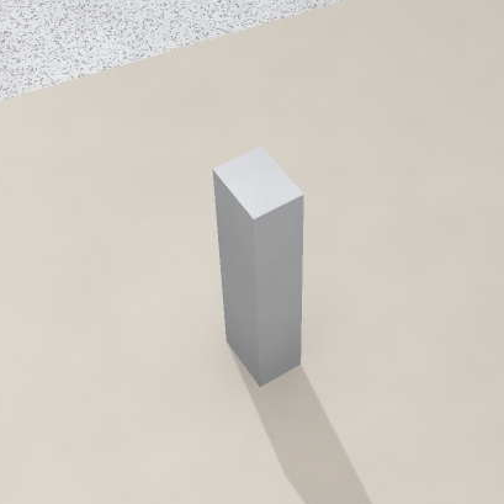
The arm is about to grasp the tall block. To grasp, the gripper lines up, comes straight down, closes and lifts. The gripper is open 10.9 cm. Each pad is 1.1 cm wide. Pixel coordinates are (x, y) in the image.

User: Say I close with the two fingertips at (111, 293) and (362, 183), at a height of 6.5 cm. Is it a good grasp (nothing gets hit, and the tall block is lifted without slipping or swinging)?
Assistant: Yes
